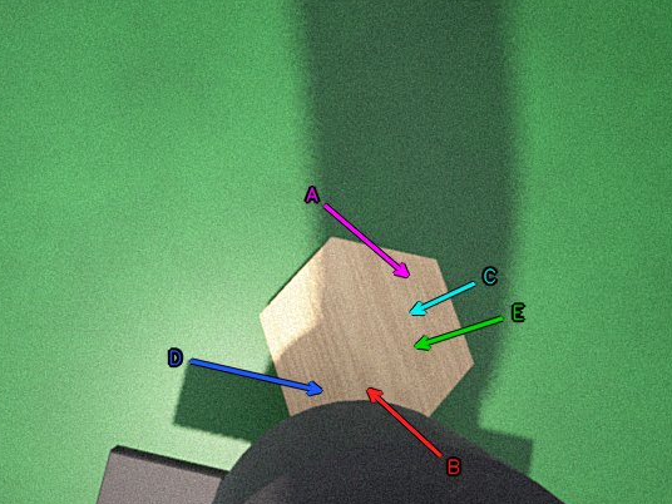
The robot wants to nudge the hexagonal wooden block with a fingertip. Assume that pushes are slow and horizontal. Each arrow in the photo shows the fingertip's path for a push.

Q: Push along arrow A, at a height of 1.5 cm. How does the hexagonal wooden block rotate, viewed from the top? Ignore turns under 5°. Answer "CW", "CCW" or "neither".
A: CW
